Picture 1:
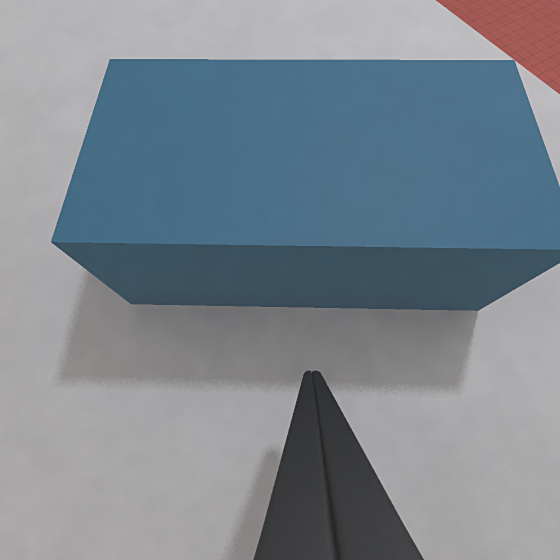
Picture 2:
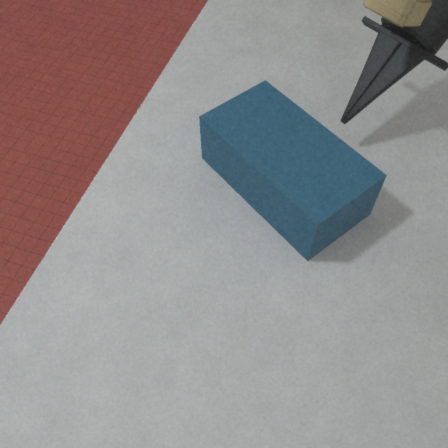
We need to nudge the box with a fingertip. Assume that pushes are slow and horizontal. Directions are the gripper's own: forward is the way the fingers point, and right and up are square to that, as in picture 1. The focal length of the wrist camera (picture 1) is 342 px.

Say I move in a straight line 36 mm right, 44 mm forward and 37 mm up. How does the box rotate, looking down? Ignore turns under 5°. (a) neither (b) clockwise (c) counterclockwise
c

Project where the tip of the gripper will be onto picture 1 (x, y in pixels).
(388, 232)

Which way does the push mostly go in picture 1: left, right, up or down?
up

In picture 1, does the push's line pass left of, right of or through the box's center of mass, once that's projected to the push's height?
Right of it

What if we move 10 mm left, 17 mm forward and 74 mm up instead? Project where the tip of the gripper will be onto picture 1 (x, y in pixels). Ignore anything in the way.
(277, 150)

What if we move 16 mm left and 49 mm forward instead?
(269, 305)

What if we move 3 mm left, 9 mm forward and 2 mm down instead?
(301, 364)

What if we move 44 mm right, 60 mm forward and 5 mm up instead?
(387, 283)

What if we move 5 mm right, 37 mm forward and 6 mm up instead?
(316, 307)

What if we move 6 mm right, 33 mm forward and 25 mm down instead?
(317, 367)

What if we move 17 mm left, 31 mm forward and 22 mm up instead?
(263, 283)
